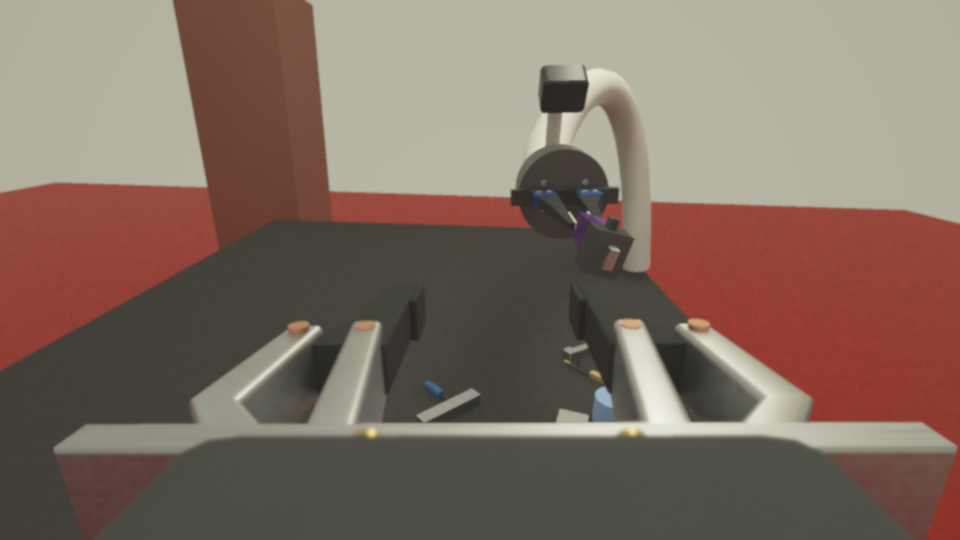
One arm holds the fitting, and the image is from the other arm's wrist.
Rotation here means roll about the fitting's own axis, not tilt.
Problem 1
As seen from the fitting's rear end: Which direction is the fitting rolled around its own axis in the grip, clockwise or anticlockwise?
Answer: anticlockwise
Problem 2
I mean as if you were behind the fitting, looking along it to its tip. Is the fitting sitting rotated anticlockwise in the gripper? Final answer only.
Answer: yes
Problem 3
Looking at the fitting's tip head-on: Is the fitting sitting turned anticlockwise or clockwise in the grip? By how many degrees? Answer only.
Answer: 17° clockwise
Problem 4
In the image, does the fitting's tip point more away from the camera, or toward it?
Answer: toward
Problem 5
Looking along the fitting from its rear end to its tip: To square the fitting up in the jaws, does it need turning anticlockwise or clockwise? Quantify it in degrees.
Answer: 17° clockwise
